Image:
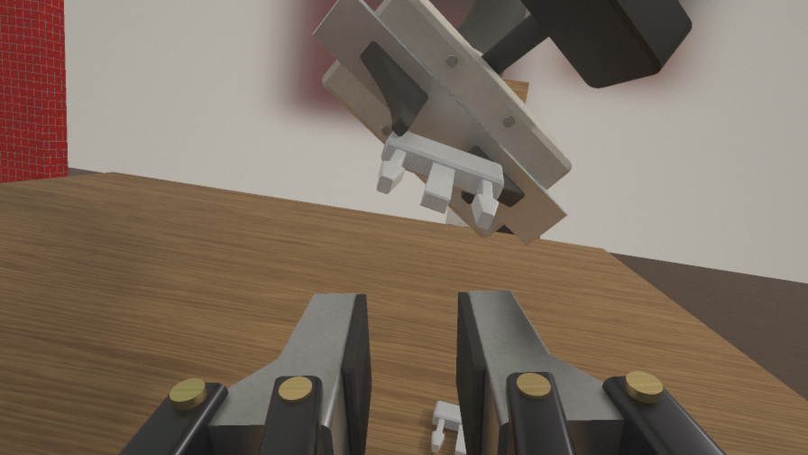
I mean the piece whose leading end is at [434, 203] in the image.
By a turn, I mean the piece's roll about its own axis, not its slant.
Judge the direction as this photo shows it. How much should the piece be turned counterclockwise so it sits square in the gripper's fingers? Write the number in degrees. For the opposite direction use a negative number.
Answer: -25
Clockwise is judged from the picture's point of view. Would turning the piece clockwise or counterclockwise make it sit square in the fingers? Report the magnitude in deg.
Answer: 25° clockwise
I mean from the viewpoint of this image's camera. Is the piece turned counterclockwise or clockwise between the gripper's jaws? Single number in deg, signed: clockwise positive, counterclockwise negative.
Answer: -25
